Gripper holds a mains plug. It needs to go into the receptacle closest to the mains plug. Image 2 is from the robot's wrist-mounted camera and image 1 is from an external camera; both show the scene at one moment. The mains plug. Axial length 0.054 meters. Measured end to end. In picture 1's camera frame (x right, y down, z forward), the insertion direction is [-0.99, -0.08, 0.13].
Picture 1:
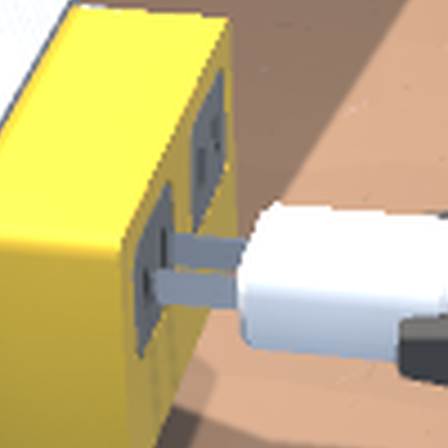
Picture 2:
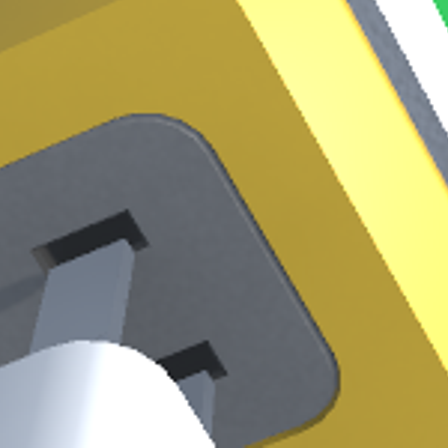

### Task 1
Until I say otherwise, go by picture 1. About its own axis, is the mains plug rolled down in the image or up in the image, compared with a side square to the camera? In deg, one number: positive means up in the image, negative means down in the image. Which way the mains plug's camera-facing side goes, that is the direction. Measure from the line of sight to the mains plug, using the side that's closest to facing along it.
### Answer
-32
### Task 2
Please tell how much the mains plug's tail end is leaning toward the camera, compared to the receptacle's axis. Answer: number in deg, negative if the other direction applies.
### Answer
0
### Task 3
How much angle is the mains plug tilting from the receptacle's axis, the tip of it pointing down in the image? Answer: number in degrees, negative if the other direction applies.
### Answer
0
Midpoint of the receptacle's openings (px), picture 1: (155,268)
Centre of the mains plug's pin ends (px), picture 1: (162,267)
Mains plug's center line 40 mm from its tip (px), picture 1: (381,286)
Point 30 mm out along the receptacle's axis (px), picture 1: (318,283)
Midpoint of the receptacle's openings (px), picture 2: (130,313)
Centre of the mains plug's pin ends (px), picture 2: (133,324)
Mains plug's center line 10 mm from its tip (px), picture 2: (117,429)
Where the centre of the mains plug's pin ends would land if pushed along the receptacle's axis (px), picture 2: (135,310)
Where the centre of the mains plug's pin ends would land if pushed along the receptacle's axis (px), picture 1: (155,266)
